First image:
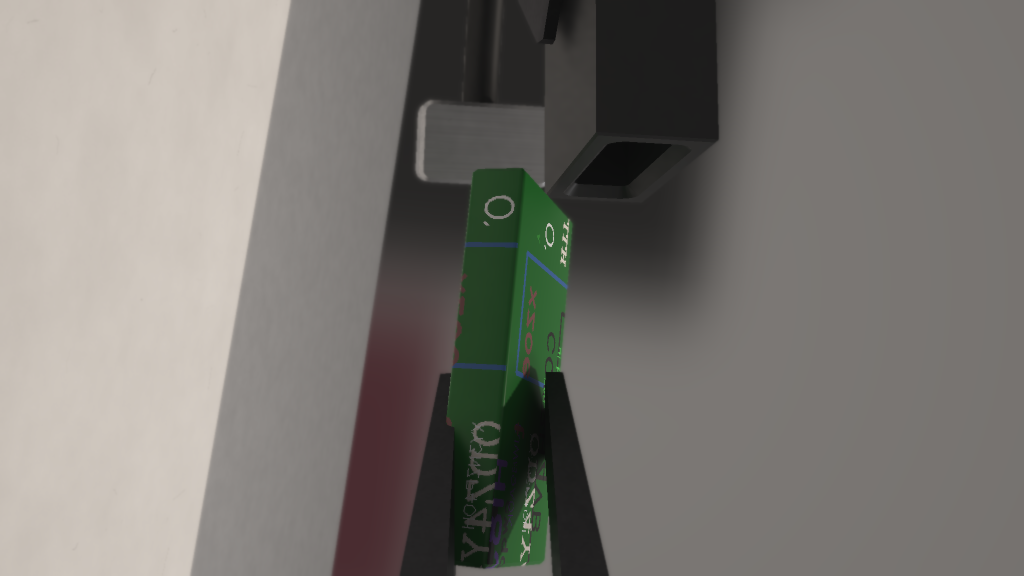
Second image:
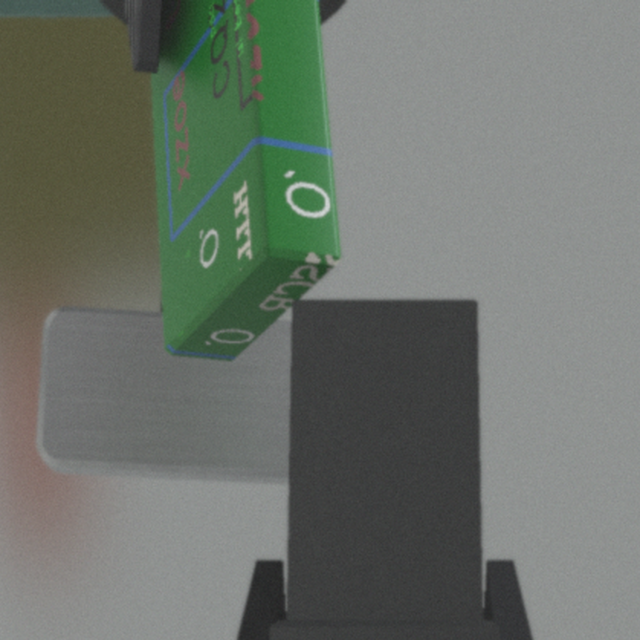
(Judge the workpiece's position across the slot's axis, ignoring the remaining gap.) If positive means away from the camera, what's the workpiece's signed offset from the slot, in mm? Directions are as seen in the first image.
+4.2 mm
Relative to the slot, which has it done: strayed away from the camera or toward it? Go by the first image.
away
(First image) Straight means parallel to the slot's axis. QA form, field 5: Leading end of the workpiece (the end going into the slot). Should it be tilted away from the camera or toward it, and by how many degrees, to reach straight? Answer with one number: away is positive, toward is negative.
-3.5°
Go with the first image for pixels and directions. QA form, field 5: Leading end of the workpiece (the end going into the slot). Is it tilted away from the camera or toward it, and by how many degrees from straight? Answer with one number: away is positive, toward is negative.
3.5°
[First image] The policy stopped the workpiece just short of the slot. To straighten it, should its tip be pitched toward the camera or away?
Its tip should be pitched toward the camera.
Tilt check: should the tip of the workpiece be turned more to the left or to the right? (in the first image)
left
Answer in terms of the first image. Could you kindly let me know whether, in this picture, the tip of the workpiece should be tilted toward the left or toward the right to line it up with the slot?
The tip should be tilted toward the left.
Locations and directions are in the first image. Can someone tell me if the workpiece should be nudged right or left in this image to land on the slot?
It should be nudged right.
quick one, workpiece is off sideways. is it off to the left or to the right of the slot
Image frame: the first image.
to the left
